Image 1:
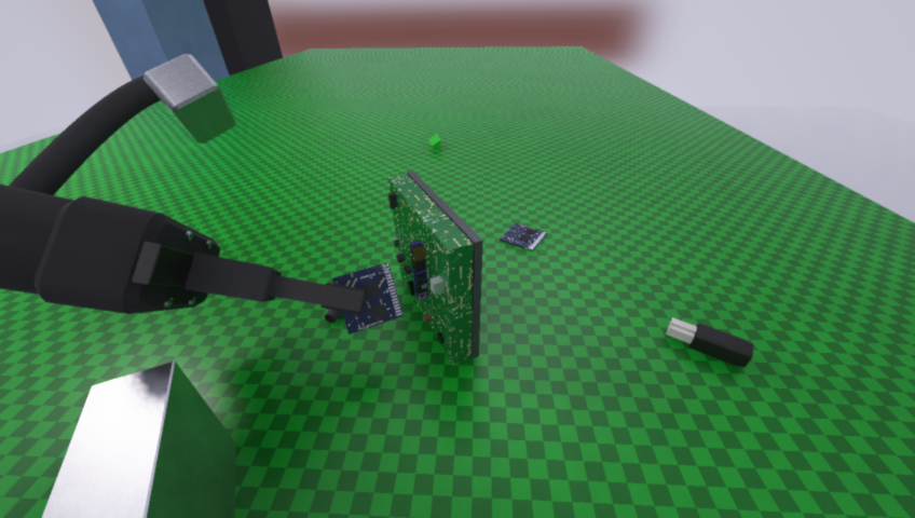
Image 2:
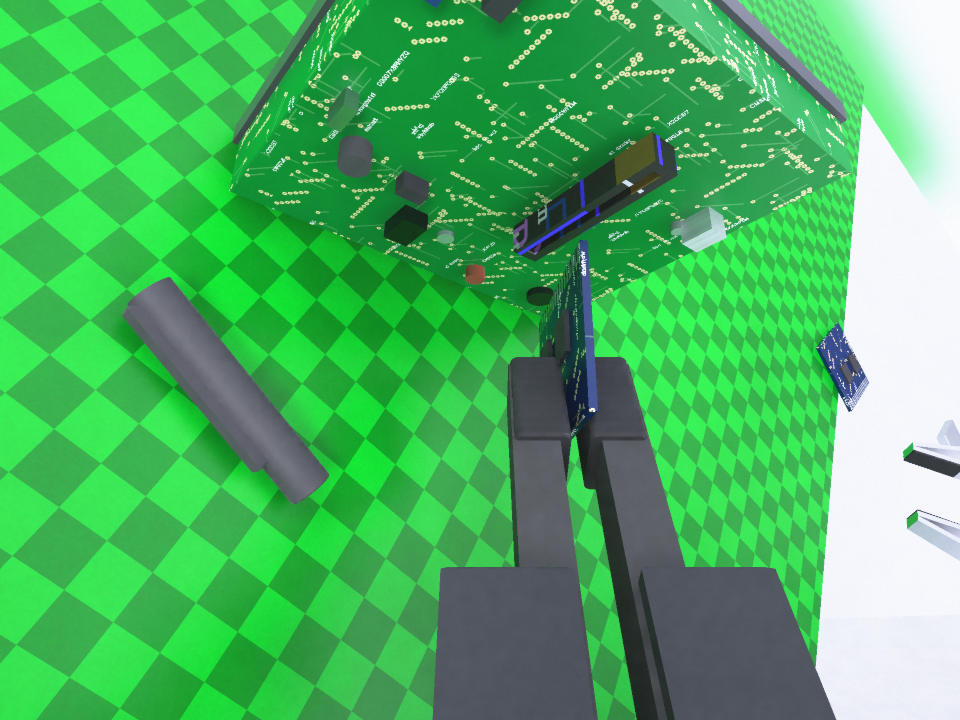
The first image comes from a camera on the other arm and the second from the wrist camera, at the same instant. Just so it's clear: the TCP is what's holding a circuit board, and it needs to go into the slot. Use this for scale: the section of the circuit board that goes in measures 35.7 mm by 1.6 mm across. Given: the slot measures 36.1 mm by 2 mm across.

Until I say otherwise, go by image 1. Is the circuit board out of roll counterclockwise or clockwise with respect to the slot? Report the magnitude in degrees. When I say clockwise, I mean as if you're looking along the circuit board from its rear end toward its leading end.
30° counterclockwise
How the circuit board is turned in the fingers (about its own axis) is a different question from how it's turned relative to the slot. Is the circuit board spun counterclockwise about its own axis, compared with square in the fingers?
no
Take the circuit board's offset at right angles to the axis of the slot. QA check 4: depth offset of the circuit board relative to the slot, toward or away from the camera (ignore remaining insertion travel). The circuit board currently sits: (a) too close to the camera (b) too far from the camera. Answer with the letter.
b
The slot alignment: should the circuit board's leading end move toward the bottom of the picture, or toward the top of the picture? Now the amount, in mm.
6.6 mm up
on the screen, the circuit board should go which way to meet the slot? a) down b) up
b
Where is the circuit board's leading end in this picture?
(395, 289)
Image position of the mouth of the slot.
(414, 272)
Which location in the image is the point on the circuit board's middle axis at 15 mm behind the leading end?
(372, 296)
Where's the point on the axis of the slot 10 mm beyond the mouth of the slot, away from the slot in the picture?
(398, 277)
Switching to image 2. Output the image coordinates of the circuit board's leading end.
(560, 285)
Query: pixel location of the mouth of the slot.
(588, 217)
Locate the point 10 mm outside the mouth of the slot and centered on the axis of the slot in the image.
(590, 257)
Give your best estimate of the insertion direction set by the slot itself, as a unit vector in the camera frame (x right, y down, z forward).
[0.01, -0.92, 0.40]
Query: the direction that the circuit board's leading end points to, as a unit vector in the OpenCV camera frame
[0.01, -0.92, 0.40]
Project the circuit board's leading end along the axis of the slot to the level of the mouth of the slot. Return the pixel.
(558, 234)
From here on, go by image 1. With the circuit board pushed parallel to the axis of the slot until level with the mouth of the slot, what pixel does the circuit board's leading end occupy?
(415, 283)
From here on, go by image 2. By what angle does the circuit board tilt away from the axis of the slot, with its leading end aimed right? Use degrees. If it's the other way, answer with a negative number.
0
